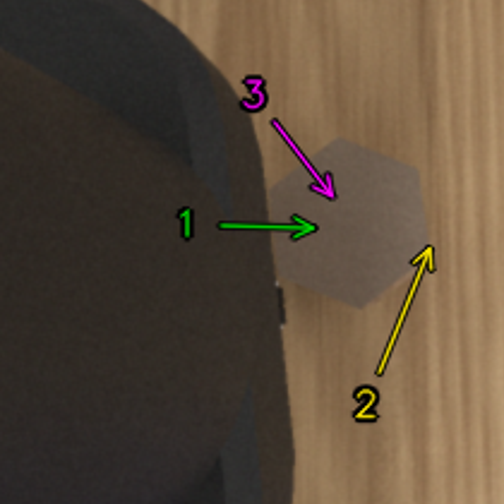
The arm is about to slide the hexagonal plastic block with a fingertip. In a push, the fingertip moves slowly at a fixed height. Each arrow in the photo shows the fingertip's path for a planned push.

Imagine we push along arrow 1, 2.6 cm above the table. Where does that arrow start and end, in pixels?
From (220, 225) to (313, 228)

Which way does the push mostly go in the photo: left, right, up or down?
right

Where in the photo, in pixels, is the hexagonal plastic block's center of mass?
(357, 229)

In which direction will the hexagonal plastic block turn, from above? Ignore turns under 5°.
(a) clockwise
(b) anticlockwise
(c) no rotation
c
